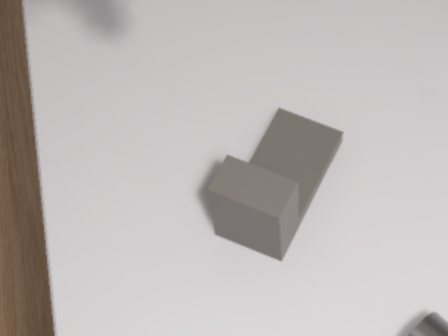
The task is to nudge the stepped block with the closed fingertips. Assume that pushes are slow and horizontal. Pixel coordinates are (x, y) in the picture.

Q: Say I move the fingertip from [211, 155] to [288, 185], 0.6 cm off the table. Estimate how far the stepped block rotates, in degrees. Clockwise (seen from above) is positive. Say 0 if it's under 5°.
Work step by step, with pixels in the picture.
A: In the picture, it goes mostly right.
The center of mass is at [266, 194]. Projected to the push's height, it's at [267, 206].
The push's line passes above the center of mass.
Pushing right, above the center of mass, turns it clockwise.
Answer: 40
